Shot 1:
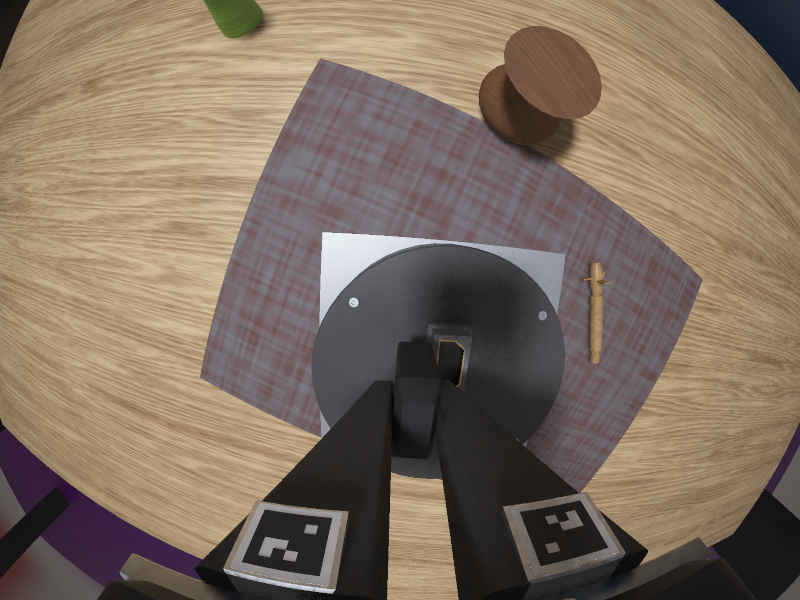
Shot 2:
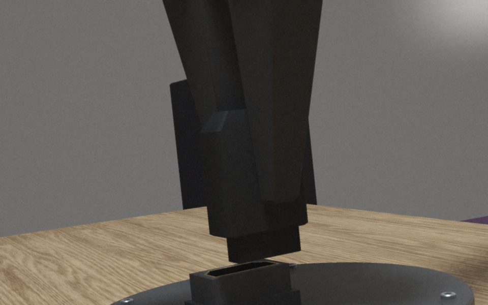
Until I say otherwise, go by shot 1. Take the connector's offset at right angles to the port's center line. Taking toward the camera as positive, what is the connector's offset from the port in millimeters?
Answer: 6 mm

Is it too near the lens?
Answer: Yes

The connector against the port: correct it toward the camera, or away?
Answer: away

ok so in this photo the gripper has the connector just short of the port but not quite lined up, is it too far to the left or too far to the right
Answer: too far to the left

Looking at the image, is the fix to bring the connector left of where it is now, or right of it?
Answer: The fix is to bring it right.

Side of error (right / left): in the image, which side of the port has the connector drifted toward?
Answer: Left
